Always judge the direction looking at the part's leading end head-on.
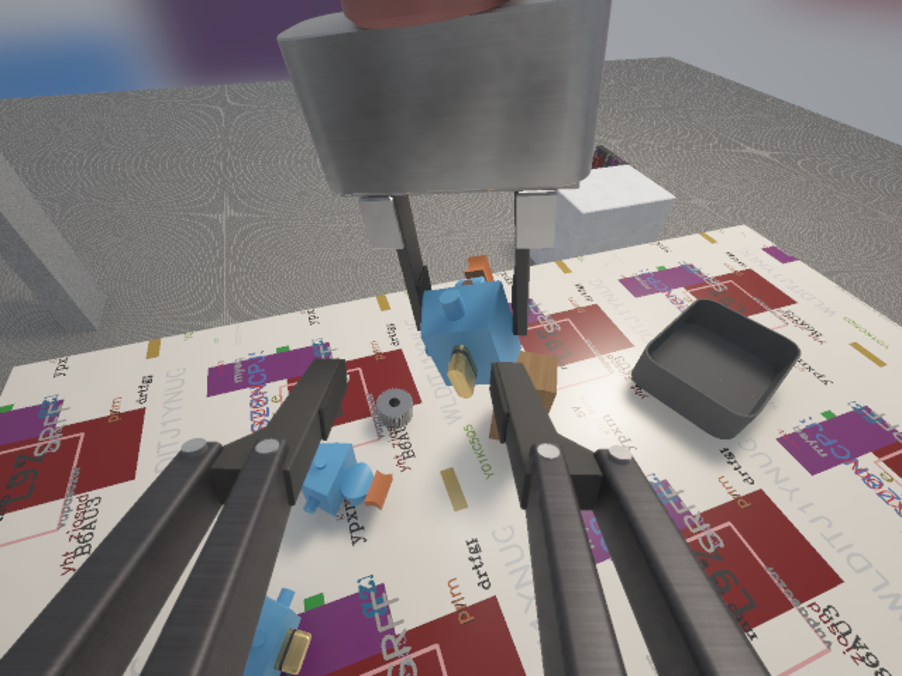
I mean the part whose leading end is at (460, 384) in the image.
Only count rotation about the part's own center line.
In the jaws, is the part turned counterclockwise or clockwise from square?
Counterclockwise
